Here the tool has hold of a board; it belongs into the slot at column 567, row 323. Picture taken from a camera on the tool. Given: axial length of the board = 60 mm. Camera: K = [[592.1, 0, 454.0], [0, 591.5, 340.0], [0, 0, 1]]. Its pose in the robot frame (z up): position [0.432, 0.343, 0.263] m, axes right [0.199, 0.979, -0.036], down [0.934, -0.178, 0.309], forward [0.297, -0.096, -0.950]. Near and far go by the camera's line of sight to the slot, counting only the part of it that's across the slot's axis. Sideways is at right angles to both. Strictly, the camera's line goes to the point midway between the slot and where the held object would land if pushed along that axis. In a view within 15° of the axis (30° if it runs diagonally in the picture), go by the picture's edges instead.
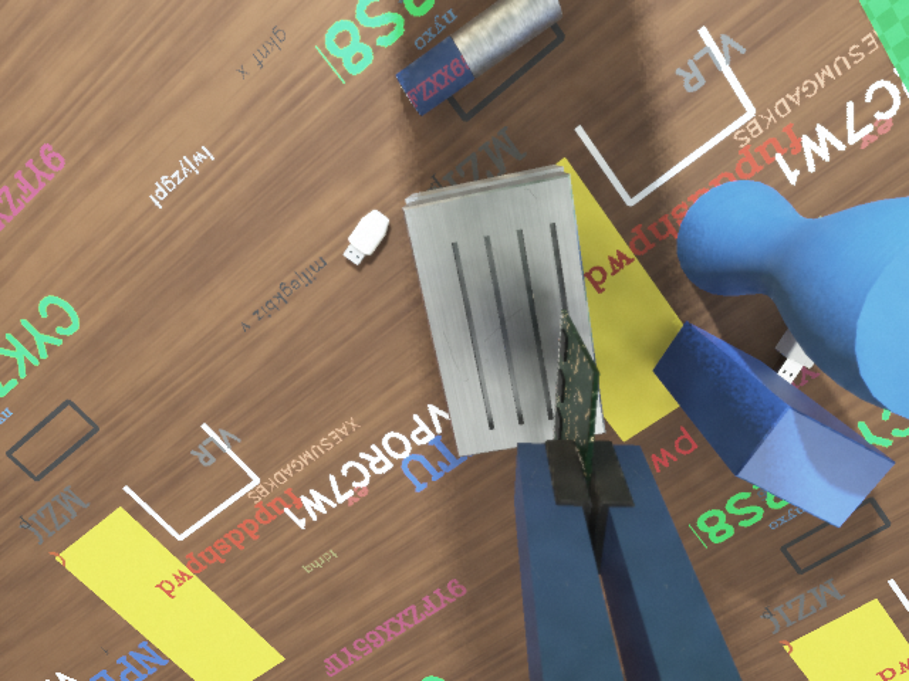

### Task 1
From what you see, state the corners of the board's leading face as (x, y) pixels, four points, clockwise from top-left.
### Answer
[560, 313], [565, 313], [553, 494], [549, 494]
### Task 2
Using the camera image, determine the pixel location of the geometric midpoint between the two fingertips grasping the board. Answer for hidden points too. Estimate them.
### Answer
[575, 473]
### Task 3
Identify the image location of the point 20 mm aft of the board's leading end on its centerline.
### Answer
[564, 434]
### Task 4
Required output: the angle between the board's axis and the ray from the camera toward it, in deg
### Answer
26 degrees
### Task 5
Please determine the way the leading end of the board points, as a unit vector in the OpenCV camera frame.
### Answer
[0.04, -0.31, 0.95]
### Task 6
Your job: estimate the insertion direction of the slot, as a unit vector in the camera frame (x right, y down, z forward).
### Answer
[0.04, -0.31, 0.95]
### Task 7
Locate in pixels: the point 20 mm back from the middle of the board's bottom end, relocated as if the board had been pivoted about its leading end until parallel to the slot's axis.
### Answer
[564, 434]
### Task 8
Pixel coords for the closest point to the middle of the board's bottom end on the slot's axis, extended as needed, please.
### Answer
[573, 334]
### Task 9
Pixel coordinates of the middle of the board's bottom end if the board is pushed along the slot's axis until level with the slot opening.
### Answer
[552, 393]
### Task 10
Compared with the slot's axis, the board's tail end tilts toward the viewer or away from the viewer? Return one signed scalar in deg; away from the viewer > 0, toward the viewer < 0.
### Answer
0
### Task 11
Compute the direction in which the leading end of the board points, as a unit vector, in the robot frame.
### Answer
[0.00, 0.00, -1.00]
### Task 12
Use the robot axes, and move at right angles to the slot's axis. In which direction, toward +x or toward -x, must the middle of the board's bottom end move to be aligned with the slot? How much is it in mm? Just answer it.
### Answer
-x, 26.3 mm
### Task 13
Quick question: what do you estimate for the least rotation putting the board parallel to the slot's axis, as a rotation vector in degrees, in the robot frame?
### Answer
[0, 0, 0]
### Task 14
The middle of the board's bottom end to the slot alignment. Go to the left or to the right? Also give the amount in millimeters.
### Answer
Right, 14.5 mm
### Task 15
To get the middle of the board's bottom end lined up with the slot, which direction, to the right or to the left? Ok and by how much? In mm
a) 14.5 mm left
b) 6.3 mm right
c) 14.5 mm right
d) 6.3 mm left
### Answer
c
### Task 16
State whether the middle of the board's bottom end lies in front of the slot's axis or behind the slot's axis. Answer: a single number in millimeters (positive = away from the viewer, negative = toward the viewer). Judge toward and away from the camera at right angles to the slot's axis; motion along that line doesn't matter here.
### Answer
23.9
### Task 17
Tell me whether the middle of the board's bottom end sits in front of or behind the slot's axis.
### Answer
Behind
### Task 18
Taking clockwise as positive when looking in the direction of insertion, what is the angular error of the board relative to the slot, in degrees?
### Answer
12°
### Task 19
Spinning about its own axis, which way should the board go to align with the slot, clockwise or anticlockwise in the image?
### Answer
It should go anticlockwise.
